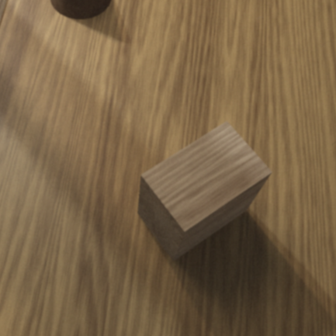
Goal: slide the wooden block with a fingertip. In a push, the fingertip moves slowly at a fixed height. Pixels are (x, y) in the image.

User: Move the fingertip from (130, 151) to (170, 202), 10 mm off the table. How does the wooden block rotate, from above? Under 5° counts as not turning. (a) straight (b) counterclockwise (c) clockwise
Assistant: b

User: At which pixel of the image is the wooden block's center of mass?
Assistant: (198, 194)
